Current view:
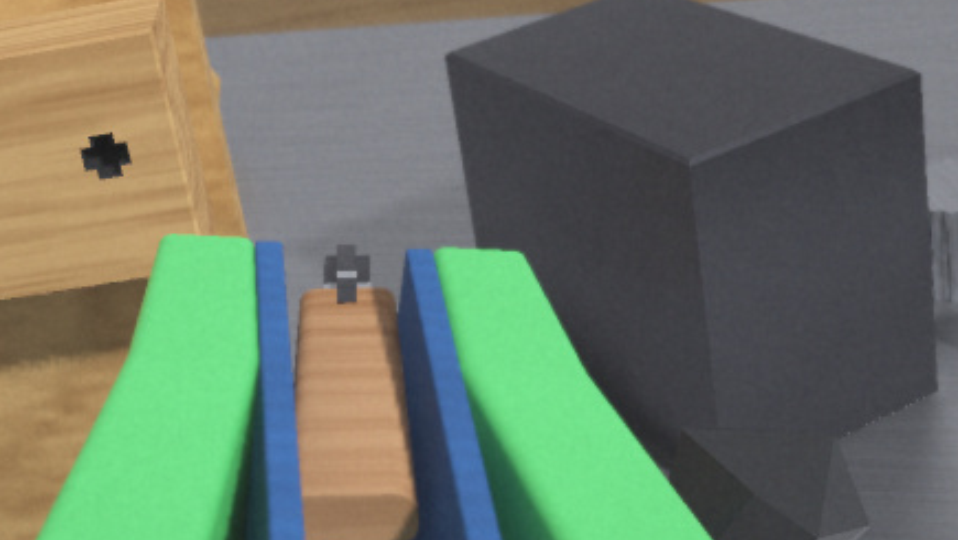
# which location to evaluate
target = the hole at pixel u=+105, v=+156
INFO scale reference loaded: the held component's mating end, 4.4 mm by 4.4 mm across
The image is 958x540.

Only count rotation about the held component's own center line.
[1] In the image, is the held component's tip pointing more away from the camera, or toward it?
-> Away
